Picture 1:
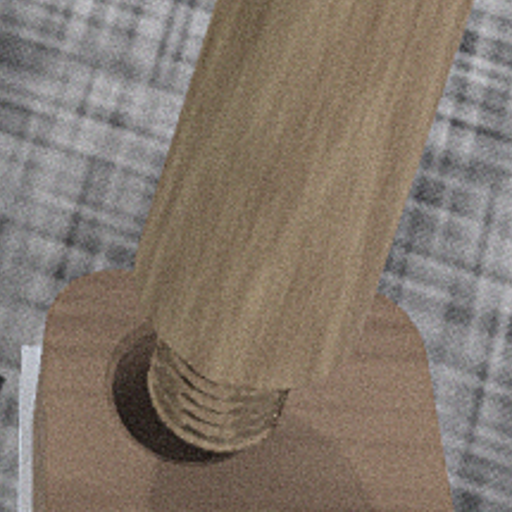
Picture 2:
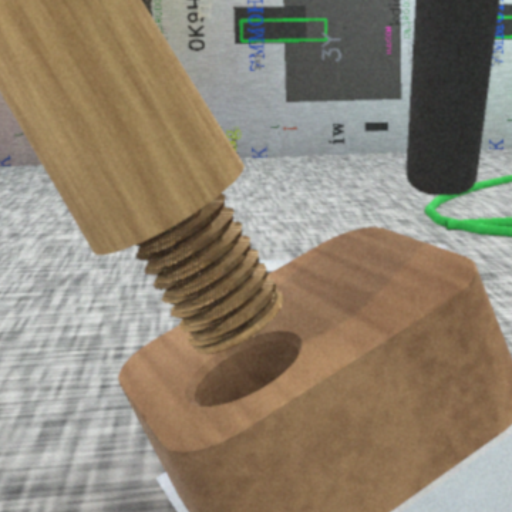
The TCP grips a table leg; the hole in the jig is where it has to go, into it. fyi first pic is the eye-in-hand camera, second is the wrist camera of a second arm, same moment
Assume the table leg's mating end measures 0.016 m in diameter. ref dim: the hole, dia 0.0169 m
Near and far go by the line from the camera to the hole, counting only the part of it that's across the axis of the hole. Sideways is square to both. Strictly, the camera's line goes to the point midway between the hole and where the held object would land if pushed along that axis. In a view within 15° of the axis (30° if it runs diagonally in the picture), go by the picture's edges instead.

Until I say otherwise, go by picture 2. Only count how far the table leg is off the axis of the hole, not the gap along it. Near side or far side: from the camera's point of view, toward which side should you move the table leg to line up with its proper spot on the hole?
Near side

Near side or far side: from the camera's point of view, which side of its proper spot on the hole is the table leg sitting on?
Far side

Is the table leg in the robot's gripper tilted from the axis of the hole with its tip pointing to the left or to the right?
Right

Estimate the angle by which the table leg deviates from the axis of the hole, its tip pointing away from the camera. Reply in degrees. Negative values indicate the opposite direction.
-2

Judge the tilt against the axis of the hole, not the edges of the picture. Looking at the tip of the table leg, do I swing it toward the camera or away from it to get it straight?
Away
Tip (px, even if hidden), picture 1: [213, 392]
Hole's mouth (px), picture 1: [183, 389]
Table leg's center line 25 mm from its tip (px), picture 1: [255, 265]
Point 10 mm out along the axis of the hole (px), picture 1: [194, 348]
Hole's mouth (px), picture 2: [243, 367]
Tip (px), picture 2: [240, 324]
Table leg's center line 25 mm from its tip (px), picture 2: [156, 185]
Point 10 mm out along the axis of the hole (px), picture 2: [216, 310]
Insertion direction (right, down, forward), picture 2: [0.37, 0.89, 0.27]
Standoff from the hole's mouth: 5 mm
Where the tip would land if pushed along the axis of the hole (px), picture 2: [253, 352]
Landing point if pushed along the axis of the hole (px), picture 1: [207, 412]

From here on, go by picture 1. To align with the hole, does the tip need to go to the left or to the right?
Left

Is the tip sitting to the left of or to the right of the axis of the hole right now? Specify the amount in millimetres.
Right, 3 mm

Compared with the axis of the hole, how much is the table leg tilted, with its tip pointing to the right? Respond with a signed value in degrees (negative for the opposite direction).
-1
